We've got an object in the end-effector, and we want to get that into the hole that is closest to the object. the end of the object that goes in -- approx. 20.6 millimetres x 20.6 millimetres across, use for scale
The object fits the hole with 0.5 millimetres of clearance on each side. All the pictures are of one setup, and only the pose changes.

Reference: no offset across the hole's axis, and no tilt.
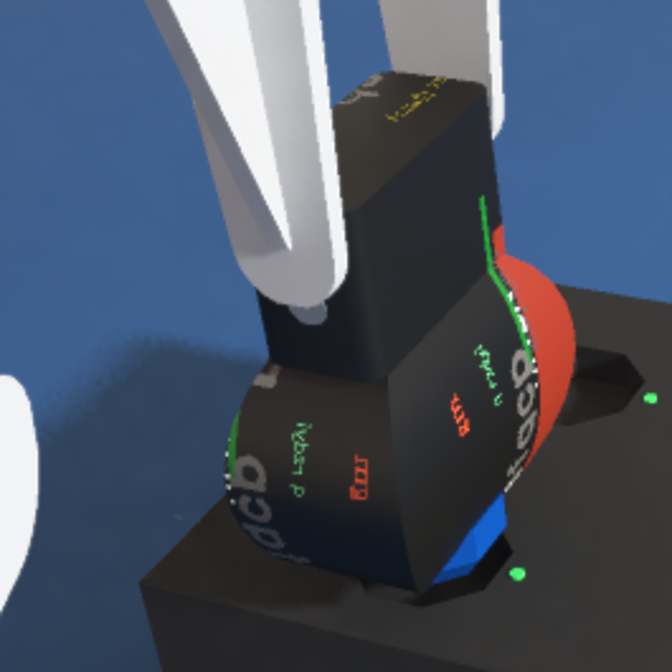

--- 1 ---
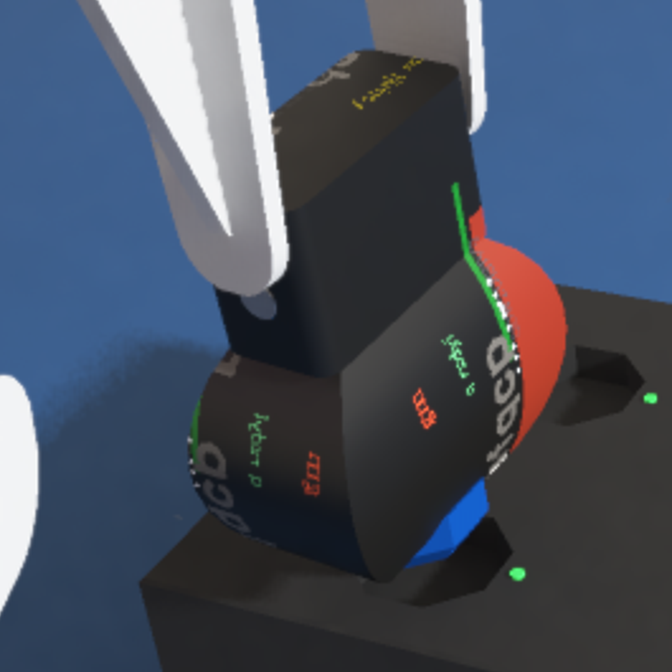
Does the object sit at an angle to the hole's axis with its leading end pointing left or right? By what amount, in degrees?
2.4 deg right
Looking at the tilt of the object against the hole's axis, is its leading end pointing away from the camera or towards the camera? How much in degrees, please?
3.2 deg away
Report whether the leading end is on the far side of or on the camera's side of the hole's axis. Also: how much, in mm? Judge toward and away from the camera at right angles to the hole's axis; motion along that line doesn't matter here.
0.4 mm to the camera's side
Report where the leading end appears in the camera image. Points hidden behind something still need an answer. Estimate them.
(414, 528)
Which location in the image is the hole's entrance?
(431, 555)
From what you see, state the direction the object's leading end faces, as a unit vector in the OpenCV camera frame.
[0.11, 0.77, 0.63]

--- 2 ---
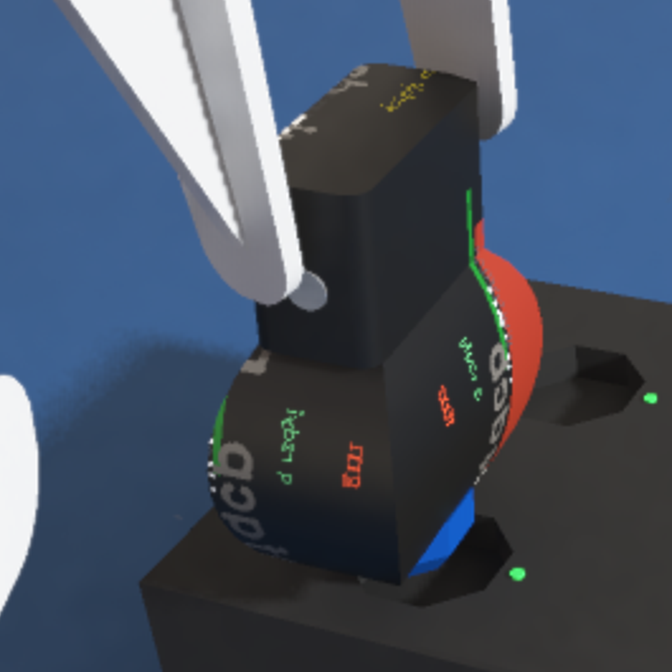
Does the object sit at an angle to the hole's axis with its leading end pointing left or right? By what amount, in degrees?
4.1 deg left
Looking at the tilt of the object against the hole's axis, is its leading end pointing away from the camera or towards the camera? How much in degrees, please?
0.4 deg towards
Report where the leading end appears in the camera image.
(395, 544)
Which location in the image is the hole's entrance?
(431, 555)
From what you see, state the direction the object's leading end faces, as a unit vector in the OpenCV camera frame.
[0.01, 0.82, 0.57]

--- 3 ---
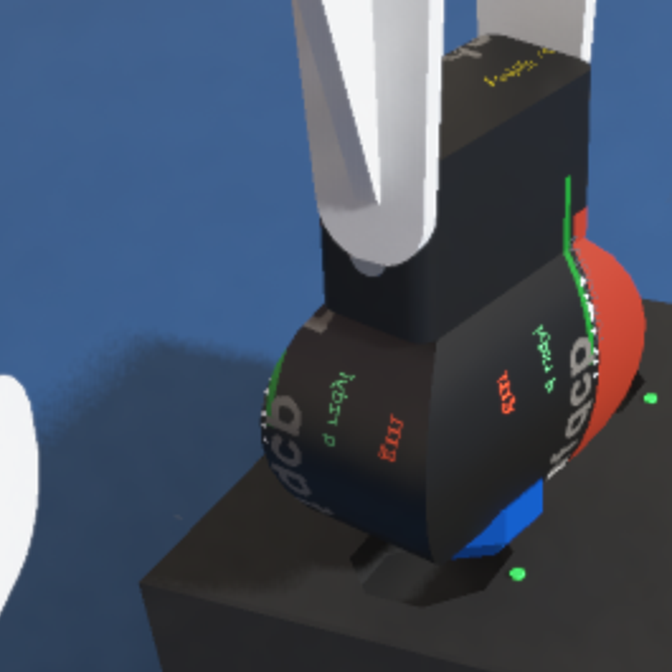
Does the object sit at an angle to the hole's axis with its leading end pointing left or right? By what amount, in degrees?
6.0 deg left
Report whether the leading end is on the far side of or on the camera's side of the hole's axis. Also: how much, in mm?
3.1 mm to the camera's side
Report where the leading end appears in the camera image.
(462, 523)
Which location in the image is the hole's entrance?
(431, 555)
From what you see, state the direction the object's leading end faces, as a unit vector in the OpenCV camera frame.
[-0.03, 0.81, 0.59]

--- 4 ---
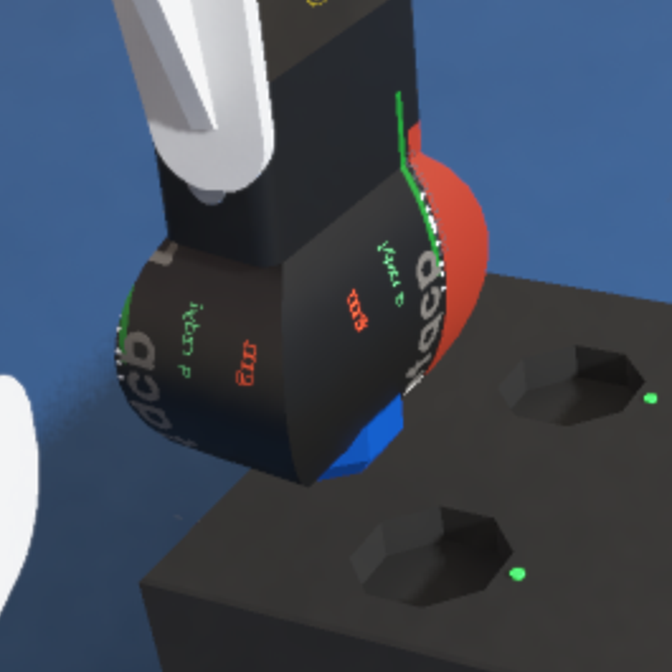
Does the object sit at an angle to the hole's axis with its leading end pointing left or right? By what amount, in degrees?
3.8 deg left
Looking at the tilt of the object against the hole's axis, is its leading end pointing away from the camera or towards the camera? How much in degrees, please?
2.4 deg away
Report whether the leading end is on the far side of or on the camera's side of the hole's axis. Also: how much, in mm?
9.5 mm to the far side
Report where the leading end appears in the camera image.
(325, 445)
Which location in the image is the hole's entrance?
(431, 555)
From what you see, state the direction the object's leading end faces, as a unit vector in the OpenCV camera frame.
[0.00, 0.79, 0.61]
